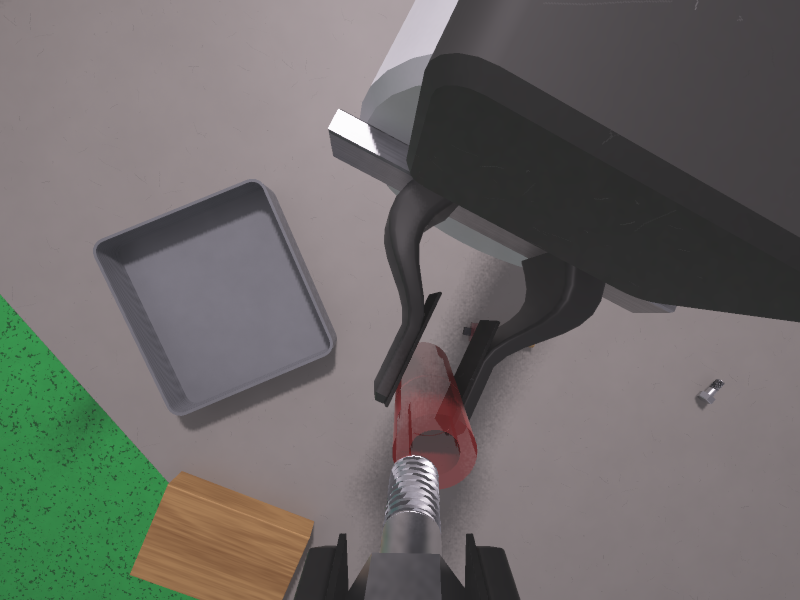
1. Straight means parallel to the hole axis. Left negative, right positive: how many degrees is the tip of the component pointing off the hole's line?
4°
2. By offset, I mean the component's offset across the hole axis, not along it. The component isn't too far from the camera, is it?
Yes, it is.
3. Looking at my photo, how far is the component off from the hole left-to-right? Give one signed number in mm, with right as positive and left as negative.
-4 mm
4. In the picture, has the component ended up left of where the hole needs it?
Yes
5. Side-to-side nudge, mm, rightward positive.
4 mm
